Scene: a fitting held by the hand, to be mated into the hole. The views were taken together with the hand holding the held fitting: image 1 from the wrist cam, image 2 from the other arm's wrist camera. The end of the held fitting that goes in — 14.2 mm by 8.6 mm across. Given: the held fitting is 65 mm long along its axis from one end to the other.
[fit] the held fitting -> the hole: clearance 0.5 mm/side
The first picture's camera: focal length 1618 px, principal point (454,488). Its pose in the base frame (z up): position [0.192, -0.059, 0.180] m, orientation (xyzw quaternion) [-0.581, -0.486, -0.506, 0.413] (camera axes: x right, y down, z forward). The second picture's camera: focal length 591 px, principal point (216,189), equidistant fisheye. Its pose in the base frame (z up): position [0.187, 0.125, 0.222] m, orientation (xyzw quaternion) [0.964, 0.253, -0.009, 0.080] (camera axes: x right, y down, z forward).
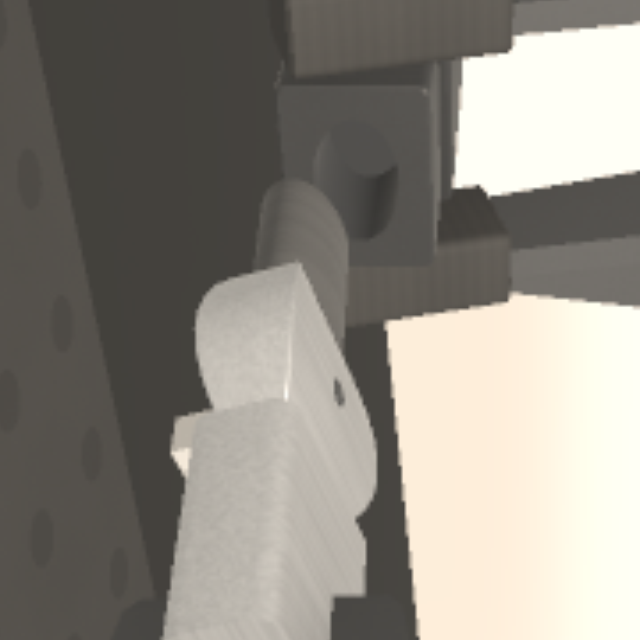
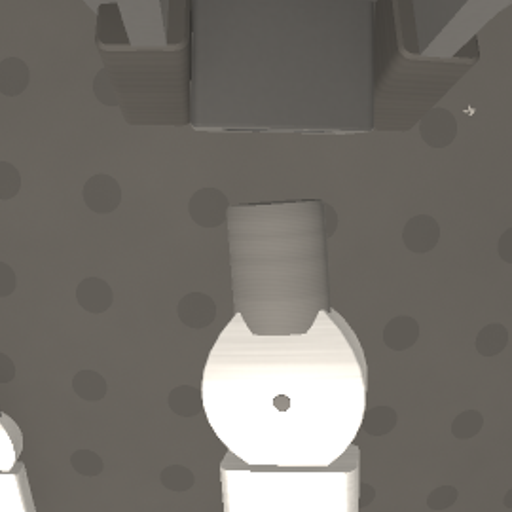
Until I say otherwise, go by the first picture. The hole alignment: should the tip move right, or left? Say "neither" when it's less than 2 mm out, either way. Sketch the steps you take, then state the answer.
Tip at (305,230), hole at (356,181)
Gap along the axis ≈ 10.1 mm
Pushed straight in, it lands at (315,184)
Its miss has a component of 39.8 px left
Scale that way ≈ 8.91 px/mm
Offset = 39.8 / 8.91 = 4.5 mm
Final answer: right
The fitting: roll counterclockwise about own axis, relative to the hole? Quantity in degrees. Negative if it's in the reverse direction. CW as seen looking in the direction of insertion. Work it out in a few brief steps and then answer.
Across its tip, its midline runs from (270,239) to (340,220)
Matched to the hole, that would run from (268,230) to (342,229)
So it's rolled about 16° counterclockwise
Final answer: 16
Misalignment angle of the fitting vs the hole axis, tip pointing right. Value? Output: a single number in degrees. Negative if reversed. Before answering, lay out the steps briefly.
Tip at (305,230)
50 mm back along its center line: (275,571)
If it were straight, that would be at (240,531)
The difference has a component of 42.2 px right
At about 11.8 px/mm, that's 42.2 / 11.8 = 3.6 mm
Its back end leans asin(3.6 / 50) = 4° that way, so its tip points left
Final answer: -4
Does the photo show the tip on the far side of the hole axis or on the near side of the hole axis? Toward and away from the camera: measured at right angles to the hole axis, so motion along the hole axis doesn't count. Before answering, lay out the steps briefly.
The first picture: tip at (305,230), hole at (356,181)
The second picture: tip at (274,202), hole at (277,130)
Let g be the gap along the axis, d the offset away from the first picture's camera, and s the offset to the right in the first picture
s ≈ -4.5 mm
In the first picture it looks 6.1 mm out along the axis: 0.49 g + 0.87 d + 0.02 s = 6.1
In the second picture it looks 10.2 mm out along the axis: 1.0 g + 0.01 d - 0.03 s = 10.2
Solving: g = 10.1 mm, d = 1.5 mm
Final answer: far side
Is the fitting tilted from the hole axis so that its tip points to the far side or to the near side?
near side
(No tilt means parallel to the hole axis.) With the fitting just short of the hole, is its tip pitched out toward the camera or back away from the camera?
Out toward the camera
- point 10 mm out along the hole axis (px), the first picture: (348,226)
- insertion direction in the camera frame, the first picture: [0.04, -0.63, 0.77]
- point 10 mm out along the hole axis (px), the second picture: (275,205)
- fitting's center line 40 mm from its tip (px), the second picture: (290,458)
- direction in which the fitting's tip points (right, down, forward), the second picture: [-0.08, -1.00, -0.02]
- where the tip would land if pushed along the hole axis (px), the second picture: (276,131)
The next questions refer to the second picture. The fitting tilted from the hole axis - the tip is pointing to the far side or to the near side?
far side
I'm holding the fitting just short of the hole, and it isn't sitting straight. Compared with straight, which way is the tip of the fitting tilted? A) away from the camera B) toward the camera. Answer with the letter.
A
